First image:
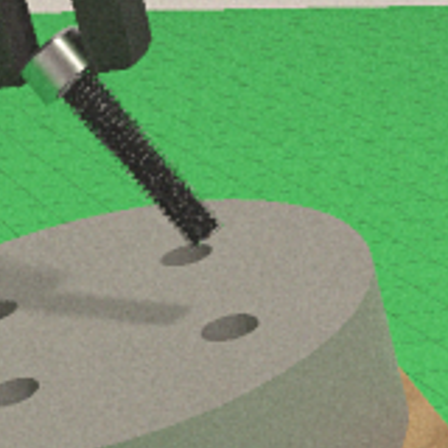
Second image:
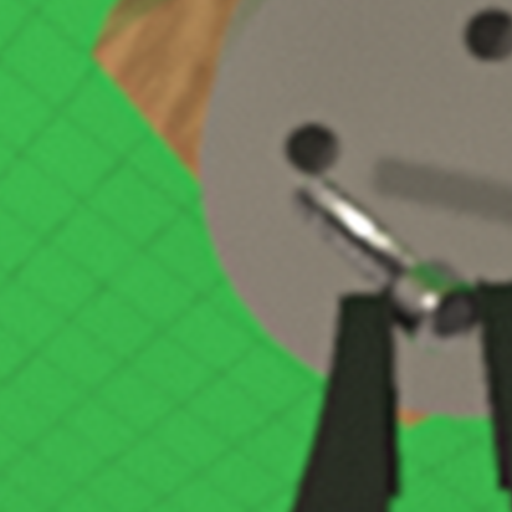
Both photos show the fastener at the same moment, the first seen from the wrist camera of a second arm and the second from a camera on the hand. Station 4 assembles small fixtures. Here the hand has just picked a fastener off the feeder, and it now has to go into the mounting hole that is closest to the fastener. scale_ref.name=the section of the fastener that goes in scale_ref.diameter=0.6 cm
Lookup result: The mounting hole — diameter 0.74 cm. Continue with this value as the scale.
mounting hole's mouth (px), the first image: (229, 327)
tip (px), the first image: (208, 238)
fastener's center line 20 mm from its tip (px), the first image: (101, 112)
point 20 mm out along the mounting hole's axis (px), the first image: (189, 176)
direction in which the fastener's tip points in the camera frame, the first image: [0.64, 0.76, -0.16]
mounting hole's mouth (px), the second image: (312, 149)
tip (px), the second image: (310, 195)
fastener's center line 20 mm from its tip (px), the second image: (398, 273)
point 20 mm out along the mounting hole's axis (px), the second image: (307, 222)
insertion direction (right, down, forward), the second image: [-0.03, -0.53, 0.85]
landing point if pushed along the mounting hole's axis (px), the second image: (313, 154)
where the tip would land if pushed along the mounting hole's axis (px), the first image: (231, 324)

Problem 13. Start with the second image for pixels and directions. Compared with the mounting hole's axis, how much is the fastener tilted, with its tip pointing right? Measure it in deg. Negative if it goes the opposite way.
-32

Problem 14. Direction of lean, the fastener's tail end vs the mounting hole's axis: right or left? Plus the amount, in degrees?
right, 32°

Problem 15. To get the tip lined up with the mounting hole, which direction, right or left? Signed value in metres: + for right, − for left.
-0.0001

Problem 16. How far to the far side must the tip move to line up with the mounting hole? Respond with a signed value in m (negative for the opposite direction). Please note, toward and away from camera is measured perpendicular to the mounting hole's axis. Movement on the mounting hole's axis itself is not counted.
-0.0007

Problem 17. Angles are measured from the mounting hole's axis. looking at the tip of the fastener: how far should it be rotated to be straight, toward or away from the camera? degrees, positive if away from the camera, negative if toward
+2°

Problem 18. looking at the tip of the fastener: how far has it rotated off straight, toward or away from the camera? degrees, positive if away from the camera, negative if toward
-2°
